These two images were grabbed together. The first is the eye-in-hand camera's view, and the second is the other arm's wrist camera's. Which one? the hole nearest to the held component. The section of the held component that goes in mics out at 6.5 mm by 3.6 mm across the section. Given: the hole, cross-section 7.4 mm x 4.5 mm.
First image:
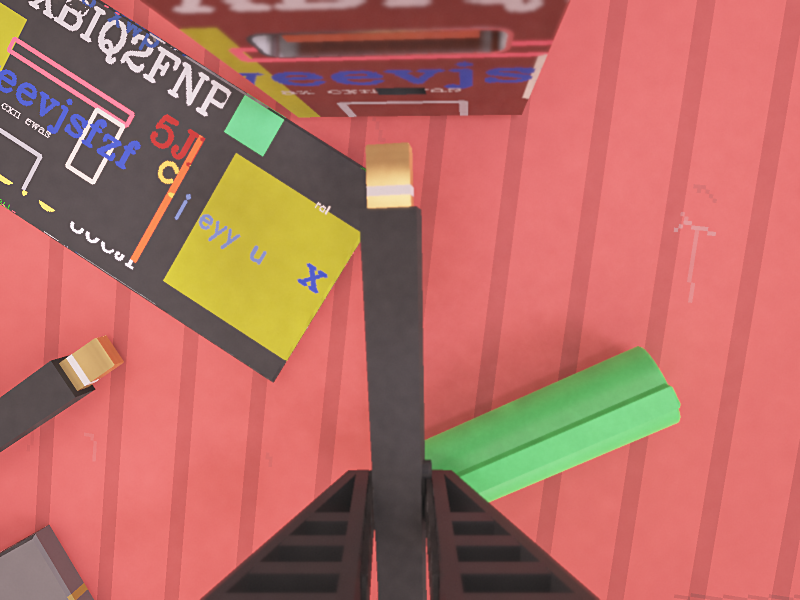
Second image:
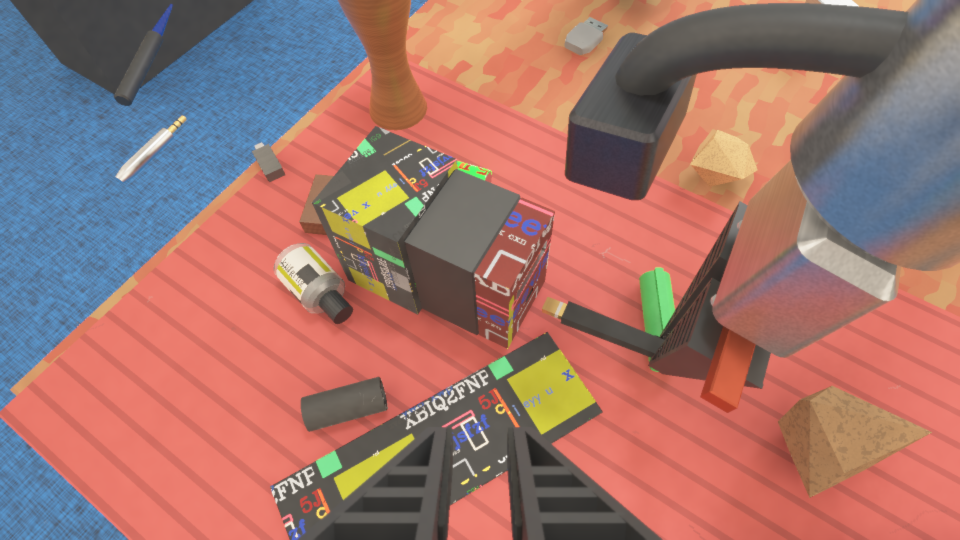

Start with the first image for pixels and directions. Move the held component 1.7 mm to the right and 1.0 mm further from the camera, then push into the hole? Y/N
No. Tilt the held component's rear end 2° to the left and 2° further from the camera, pivoting on its tip. Twist it 2° clockwise, as seen from its rear end. Then make that move, and guide it straight in.
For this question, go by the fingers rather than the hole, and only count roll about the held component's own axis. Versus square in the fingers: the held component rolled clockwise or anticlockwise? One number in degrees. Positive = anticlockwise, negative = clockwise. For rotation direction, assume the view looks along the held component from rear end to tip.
+8
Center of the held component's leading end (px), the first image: [389, 145]
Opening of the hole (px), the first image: [401, 91]
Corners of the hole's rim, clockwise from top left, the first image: [374, 88], [424, 87], [426, 94], [378, 95]
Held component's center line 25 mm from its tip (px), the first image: [394, 312]
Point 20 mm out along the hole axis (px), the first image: [399, 225]
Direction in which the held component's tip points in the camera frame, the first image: [-0.03, -1.00, -0.05]
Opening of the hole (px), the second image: [529, 295]
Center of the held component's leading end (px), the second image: [544, 304]
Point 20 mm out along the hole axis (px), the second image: [570, 313]
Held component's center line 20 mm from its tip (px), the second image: [587, 321]
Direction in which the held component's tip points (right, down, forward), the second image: [-0.90, -0.35, 0.27]
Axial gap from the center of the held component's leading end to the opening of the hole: 8.2 mm
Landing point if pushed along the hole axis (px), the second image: [527, 296]
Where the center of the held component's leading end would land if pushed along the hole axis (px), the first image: [389, 89]
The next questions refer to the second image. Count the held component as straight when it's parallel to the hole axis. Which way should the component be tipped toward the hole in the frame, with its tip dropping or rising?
rising
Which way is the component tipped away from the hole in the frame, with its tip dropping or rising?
dropping
